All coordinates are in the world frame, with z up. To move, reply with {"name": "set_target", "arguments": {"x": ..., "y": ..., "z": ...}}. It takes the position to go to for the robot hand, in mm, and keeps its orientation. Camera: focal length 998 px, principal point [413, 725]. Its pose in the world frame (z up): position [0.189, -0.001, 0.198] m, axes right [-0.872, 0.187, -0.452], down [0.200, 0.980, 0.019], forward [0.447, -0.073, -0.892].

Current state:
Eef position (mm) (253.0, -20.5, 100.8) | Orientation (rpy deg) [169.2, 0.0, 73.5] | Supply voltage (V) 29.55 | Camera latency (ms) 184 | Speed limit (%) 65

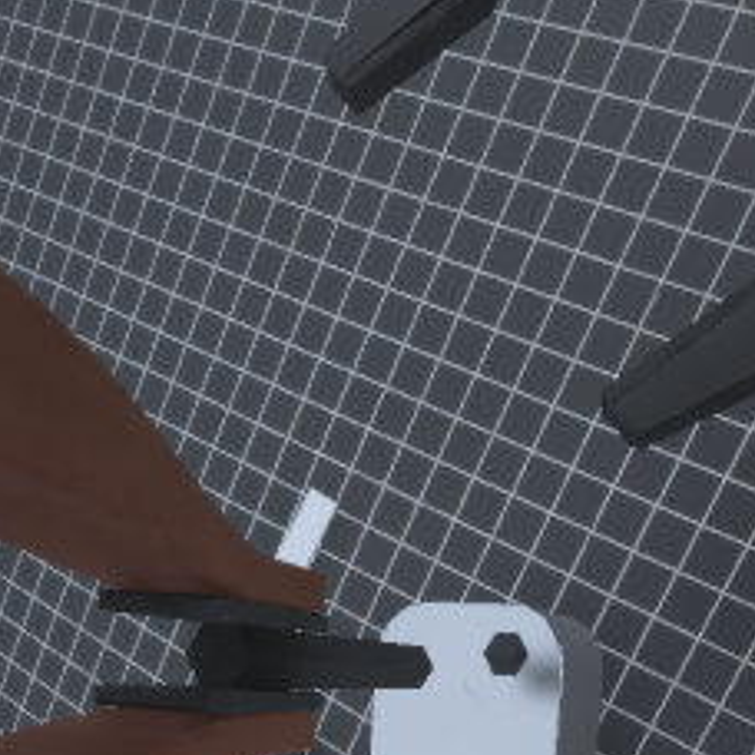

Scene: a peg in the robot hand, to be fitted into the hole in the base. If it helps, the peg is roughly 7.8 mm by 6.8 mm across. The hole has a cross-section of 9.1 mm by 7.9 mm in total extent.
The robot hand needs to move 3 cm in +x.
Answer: {"name": "set_target", "arguments": {"x": 283.0, "y": -20.5, "z": 100.8}}
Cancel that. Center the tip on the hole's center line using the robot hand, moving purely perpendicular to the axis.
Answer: {"name": "set_target", "arguments": {"x": 247.8, "y": -22.6, "z": 100.8}}
